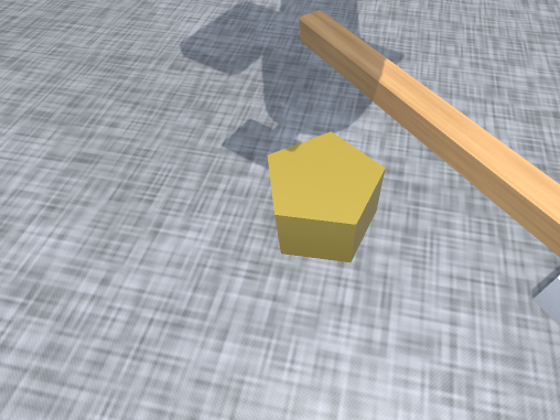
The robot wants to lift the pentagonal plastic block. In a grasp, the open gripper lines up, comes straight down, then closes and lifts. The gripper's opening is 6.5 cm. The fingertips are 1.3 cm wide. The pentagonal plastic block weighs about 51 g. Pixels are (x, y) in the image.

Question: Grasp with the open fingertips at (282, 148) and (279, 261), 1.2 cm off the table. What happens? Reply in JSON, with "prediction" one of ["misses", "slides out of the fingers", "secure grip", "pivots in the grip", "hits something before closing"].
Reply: {"prediction": "secure grip"}
